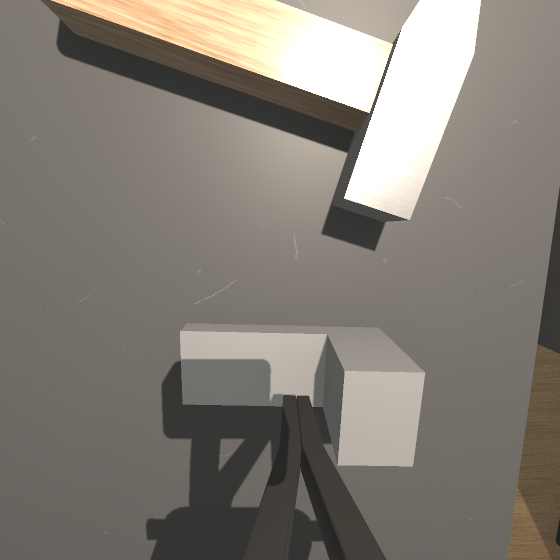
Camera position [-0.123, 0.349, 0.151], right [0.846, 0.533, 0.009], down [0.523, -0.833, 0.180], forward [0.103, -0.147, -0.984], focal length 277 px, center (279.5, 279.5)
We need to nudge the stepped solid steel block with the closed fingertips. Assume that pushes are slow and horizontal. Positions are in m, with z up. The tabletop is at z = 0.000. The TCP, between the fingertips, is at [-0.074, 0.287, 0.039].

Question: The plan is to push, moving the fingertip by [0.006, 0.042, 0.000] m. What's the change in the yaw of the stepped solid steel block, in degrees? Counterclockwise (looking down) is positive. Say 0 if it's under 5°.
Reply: -10
